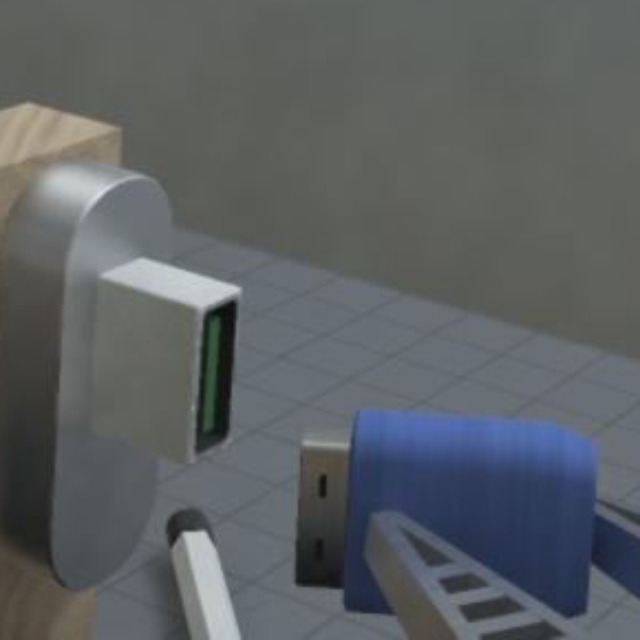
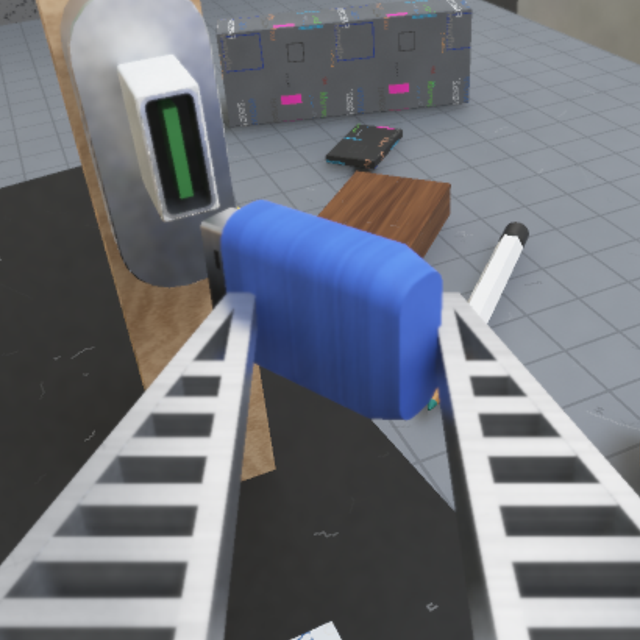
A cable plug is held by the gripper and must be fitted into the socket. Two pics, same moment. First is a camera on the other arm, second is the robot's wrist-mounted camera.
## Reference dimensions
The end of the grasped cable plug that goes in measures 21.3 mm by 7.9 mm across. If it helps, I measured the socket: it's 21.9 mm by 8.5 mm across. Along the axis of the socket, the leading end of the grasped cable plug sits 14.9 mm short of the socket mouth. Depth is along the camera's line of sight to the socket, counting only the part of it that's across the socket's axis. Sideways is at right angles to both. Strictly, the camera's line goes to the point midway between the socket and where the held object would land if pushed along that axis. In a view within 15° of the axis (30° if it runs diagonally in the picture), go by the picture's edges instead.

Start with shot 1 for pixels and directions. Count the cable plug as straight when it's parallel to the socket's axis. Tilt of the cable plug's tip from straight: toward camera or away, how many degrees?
Toward, 25°
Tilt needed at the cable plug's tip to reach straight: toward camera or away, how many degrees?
Away, 25°
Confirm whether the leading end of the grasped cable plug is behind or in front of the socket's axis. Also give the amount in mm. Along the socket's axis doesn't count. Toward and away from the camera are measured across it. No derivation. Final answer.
8.6 mm behind
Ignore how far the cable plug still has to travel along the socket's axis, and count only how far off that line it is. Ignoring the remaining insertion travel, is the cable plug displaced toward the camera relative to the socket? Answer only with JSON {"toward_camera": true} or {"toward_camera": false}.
{"toward_camera": false}
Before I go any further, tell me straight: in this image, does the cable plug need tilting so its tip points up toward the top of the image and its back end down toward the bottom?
Yes
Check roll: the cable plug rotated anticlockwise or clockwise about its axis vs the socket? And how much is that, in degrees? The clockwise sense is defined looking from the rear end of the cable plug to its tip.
4° clockwise
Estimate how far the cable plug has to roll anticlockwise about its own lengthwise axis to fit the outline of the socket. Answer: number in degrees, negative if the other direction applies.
4
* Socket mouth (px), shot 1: (215, 377)
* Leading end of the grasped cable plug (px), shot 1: (299, 505)
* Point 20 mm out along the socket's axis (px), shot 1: (332, 415)
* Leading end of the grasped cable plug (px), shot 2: (223, 269)
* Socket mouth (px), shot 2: (179, 156)
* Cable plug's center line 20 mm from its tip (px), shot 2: (310, 303)
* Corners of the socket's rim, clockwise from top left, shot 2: (143, 101), (192, 91), (212, 205), (168, 216)
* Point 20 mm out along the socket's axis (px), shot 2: (209, 203)
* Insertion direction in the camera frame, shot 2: [-0.38, -0.52, 0.77]
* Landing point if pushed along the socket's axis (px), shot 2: (202, 231)
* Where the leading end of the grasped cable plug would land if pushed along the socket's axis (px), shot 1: (214, 475)
